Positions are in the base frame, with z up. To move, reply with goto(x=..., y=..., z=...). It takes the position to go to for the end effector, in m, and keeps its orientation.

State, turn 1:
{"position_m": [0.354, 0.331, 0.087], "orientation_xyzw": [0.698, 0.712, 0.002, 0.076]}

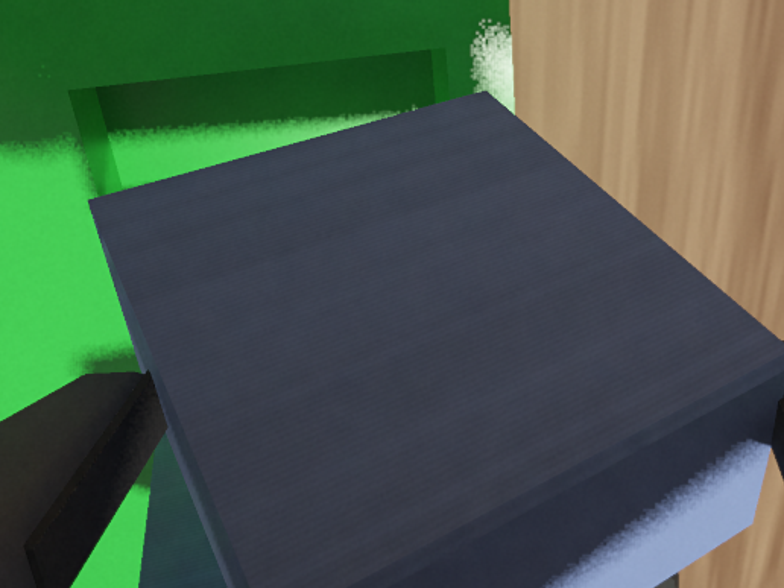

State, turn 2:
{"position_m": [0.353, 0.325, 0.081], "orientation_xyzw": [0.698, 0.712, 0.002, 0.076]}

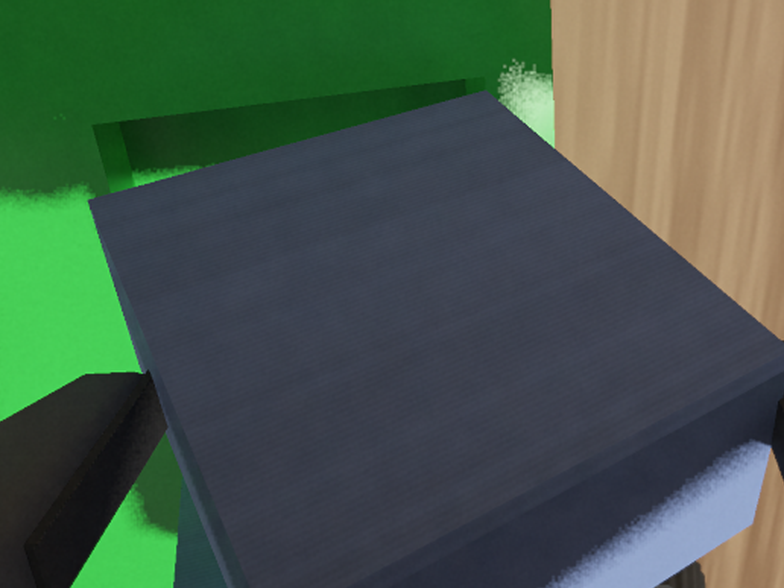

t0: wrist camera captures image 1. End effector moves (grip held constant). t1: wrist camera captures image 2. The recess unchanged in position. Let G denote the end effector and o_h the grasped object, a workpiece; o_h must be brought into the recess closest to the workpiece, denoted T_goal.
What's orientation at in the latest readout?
[0.698, 0.712, 0.002, 0.076]

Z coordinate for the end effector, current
0.081
